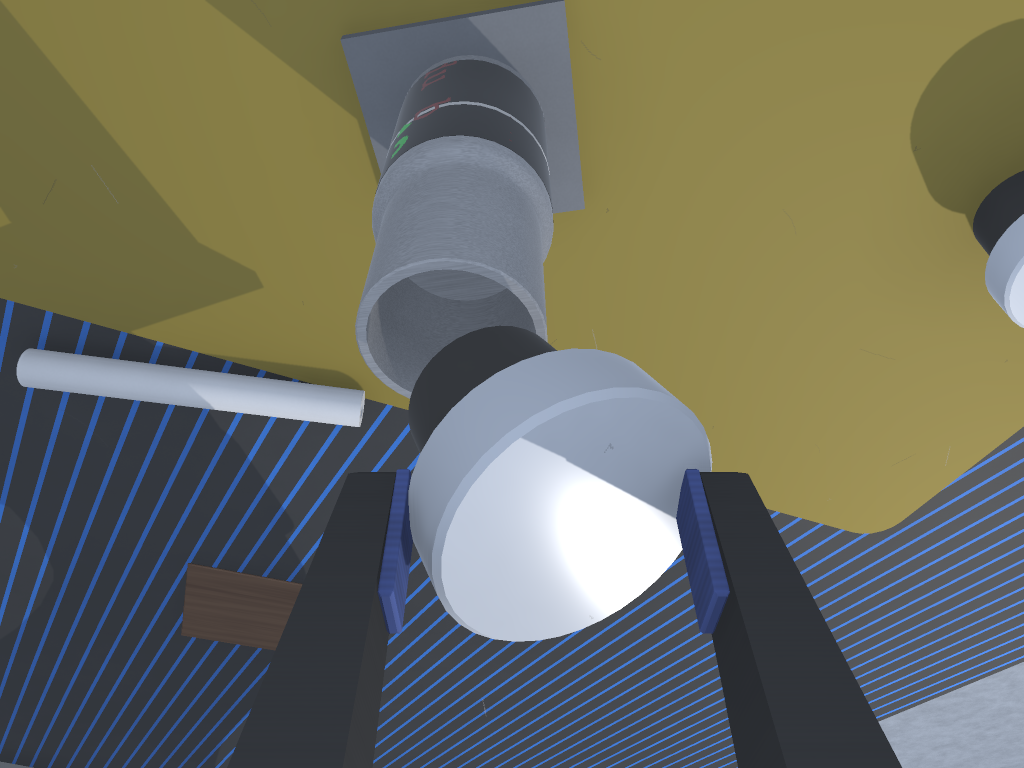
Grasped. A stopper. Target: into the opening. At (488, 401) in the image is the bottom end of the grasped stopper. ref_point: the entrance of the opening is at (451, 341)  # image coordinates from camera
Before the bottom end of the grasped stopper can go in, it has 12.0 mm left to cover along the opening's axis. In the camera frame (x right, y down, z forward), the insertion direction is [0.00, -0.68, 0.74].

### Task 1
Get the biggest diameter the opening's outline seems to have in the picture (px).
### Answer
170 px
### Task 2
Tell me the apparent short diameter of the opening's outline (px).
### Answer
131 px
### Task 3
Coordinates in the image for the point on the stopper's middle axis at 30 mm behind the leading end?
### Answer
(561, 497)
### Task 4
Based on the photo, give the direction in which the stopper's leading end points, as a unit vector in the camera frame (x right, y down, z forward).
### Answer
[-0.40, -0.48, 0.78]
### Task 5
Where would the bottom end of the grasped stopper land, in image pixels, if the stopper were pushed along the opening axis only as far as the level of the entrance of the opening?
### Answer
(490, 360)
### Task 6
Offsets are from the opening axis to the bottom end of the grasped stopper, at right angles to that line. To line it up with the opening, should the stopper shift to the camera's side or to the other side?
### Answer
the camera's side
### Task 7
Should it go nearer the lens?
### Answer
Yes
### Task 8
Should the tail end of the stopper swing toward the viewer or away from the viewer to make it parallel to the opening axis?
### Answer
Away
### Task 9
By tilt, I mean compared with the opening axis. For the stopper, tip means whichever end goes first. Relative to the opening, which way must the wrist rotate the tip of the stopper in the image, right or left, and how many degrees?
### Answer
Right, 23 degrees
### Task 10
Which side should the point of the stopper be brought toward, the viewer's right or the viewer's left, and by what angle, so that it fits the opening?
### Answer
The viewer's right, 23°
